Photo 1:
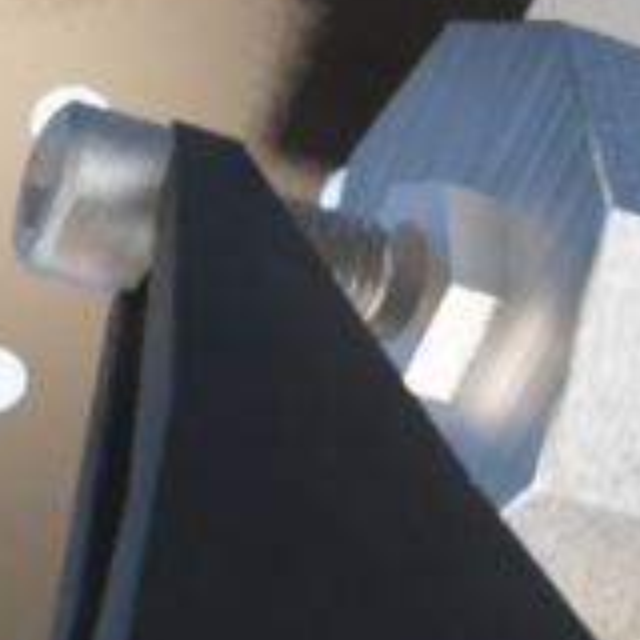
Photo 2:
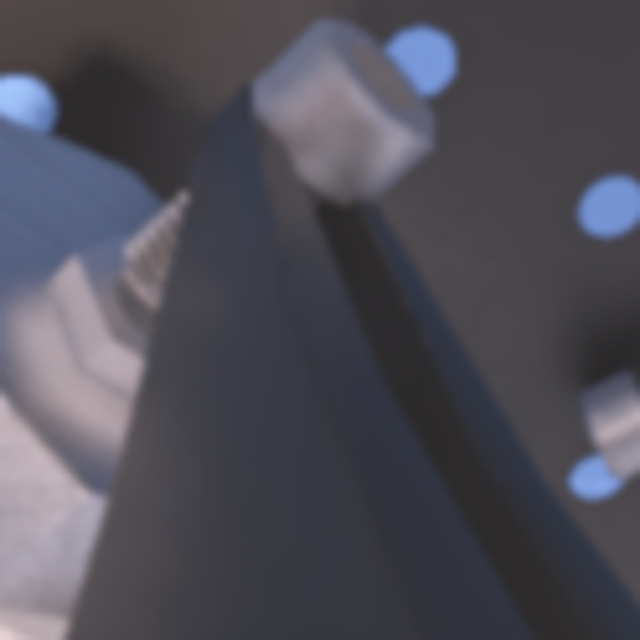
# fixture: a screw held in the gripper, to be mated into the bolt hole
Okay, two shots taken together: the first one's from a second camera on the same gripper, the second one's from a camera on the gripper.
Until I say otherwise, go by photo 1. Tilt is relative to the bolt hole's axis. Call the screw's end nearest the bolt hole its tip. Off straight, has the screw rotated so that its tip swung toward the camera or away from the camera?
Away from the camera
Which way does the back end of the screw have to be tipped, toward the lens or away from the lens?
Away from the lens
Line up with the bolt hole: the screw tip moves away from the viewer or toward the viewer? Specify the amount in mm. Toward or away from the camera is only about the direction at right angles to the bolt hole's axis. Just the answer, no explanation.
toward, 3 mm
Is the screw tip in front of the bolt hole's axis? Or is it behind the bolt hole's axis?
behind
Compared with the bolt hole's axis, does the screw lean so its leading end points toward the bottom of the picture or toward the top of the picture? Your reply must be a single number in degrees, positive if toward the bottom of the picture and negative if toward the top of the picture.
-1
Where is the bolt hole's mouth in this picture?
(396, 280)
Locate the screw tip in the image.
(365, 273)
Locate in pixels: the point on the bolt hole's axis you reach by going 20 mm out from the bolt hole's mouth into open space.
(189, 218)
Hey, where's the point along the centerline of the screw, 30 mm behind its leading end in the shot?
(58, 187)
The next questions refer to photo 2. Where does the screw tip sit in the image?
(158, 279)
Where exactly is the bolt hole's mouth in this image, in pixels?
(157, 311)
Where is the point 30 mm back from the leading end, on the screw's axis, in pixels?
(369, 90)
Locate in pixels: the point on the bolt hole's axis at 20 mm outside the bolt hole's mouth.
(291, 182)
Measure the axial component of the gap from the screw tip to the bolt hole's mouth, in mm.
2 mm
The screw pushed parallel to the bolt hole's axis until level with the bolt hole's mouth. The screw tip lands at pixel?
(147, 290)
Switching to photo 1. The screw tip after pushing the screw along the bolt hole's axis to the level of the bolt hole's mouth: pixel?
(383, 278)
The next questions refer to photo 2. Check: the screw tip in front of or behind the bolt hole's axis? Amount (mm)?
behind, 2 mm
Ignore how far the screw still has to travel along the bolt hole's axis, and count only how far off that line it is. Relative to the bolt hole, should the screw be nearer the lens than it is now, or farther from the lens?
Nearer
